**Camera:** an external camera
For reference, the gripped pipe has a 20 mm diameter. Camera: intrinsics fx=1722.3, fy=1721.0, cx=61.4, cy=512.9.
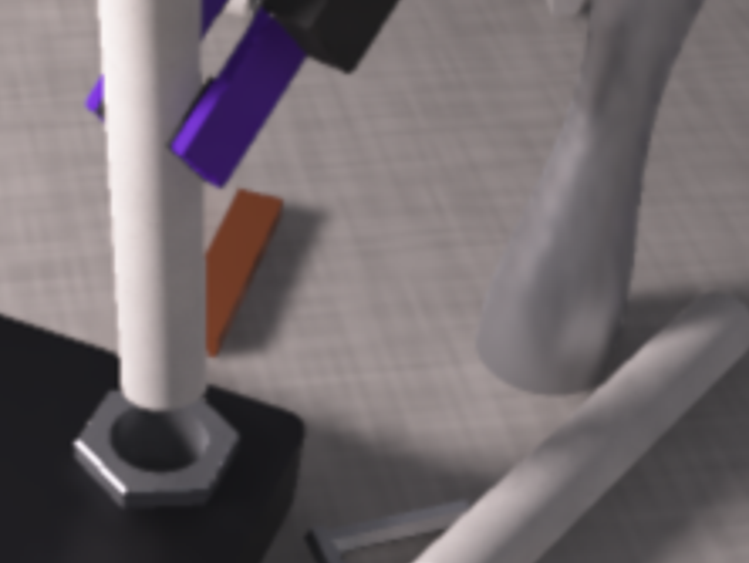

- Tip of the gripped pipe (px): (164, 383)
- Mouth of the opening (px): (158, 437)
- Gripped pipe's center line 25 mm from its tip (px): (161, 296)
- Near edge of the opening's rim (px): (155, 473)
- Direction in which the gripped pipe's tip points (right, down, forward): [0.07, 0.74, 0.67]
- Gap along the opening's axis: 16.3 mm
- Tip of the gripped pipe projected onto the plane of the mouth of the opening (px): (160, 432)
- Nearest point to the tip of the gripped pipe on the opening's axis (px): (161, 388)
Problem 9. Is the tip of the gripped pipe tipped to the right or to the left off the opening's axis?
Right
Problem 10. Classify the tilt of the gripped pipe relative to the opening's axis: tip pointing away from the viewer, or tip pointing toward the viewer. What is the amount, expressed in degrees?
5.8° toward
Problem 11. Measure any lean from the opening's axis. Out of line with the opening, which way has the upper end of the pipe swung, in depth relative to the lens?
Away from the lens
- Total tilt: 7.8°
